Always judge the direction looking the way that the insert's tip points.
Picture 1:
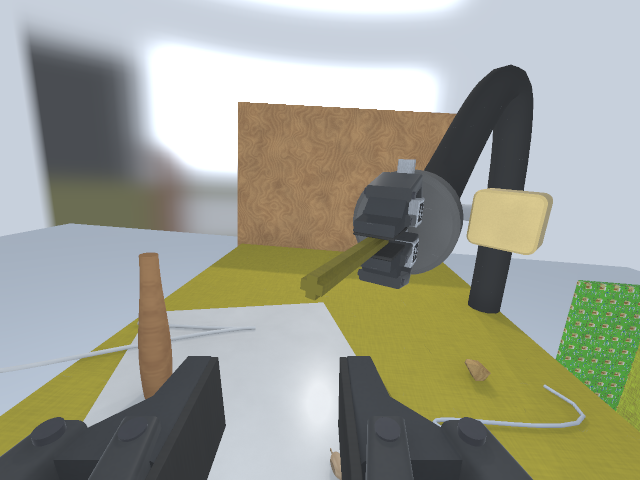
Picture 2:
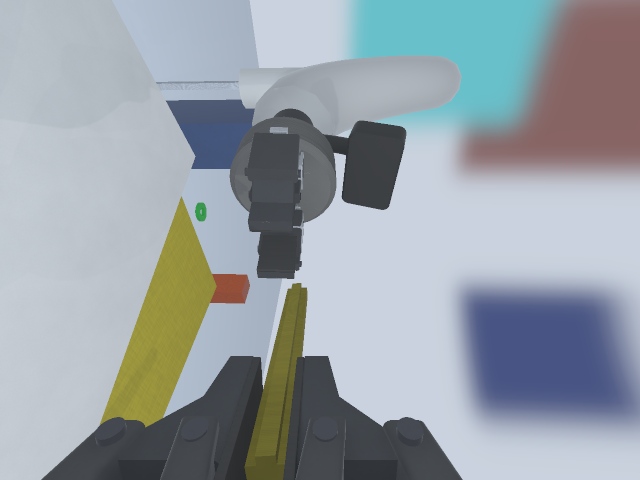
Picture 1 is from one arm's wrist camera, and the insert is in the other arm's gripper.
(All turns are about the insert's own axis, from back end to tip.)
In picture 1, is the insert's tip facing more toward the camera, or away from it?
Toward
